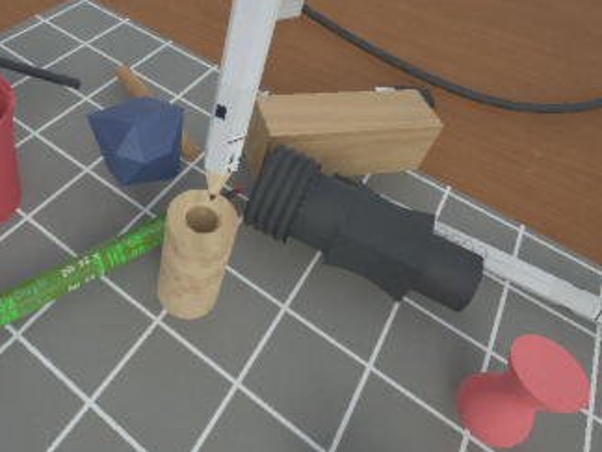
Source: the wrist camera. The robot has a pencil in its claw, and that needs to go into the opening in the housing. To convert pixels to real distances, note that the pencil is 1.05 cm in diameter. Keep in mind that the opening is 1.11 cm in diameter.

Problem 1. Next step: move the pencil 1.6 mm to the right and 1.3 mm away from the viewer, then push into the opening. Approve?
Not yet. That move goes the wrong way. Move the pencil 1.6 mm to the left and 1.3 mm away from the viewer. Then push it straight in.
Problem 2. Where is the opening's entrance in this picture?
(202, 217)
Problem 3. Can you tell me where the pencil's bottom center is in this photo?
(211, 199)
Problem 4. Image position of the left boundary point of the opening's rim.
(186, 214)
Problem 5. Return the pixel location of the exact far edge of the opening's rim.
(205, 204)
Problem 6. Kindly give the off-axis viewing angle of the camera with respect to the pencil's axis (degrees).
38
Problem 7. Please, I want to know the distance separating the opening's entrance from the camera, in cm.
16.9 cm
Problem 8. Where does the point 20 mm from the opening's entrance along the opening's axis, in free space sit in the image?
(211, 178)
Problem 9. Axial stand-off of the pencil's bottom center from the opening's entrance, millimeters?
12.0 mm
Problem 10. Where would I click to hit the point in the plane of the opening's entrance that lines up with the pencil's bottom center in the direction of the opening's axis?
(206, 222)
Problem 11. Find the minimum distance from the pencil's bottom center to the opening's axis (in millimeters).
2.0
